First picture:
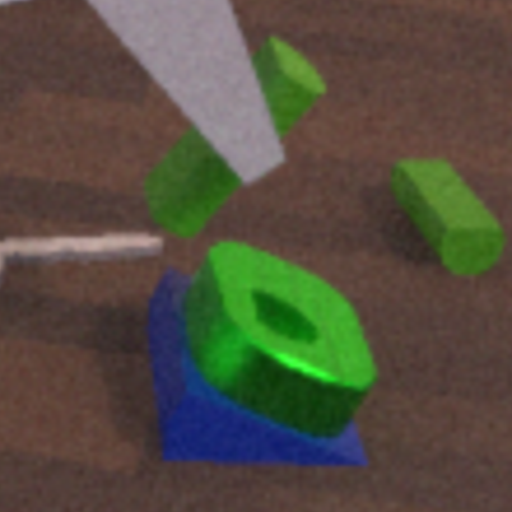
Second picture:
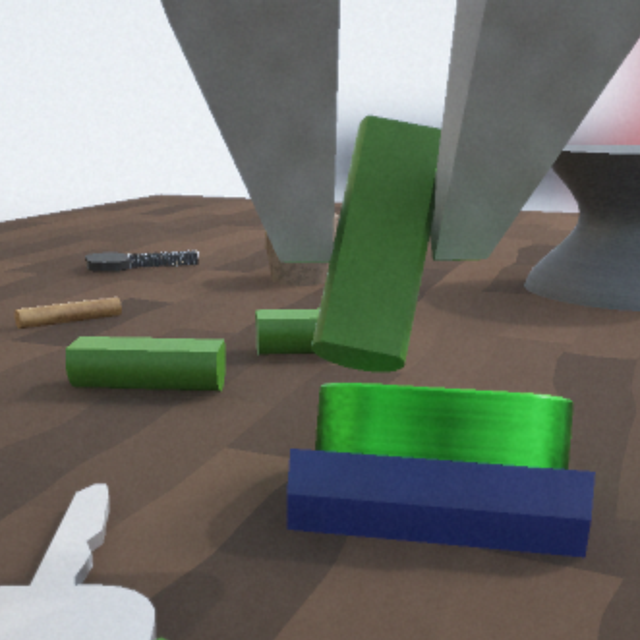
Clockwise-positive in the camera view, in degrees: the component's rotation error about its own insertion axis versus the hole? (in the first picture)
-9°
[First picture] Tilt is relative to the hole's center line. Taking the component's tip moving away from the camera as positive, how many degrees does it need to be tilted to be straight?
-2°
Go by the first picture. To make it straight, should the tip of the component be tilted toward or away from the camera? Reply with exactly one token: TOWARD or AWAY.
TOWARD
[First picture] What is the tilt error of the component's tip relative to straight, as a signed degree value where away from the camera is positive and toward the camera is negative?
+2°
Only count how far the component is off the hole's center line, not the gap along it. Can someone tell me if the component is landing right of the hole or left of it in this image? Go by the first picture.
It's landing left of it.
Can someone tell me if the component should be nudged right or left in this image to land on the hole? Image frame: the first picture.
It should be nudged right.
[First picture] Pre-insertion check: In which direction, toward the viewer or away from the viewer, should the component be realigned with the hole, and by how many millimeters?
Toward the viewer, 10 mm
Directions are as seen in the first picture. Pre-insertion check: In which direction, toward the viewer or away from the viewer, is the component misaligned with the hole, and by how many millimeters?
Away from the viewer, 10 mm
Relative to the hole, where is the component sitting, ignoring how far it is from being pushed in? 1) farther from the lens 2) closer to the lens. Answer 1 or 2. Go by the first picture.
1
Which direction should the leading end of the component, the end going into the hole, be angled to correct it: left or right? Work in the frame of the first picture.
right
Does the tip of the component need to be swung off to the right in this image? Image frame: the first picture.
Yes.
